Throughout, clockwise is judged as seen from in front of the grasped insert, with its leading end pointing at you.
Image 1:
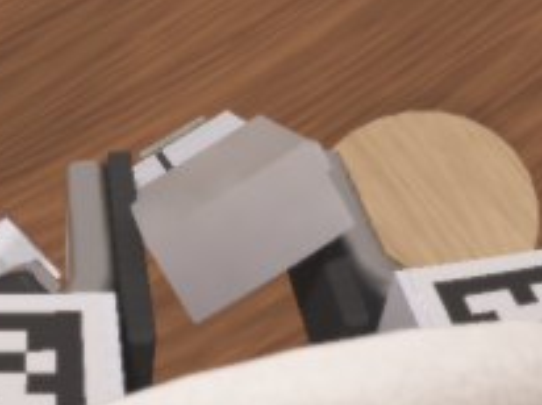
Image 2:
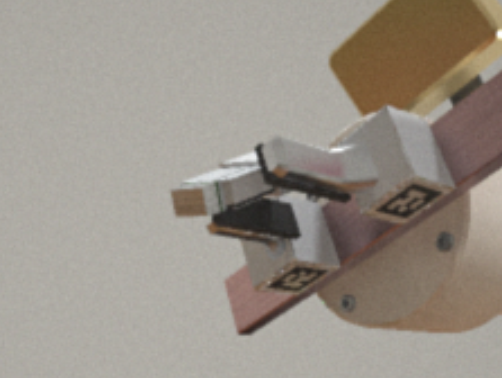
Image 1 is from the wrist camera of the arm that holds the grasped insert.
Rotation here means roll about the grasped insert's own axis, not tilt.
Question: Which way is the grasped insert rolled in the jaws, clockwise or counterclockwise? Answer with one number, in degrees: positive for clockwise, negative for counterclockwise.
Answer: 29.6

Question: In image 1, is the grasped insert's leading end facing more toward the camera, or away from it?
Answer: away

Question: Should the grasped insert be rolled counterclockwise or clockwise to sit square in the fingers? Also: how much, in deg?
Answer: 29.6° counterclockwise
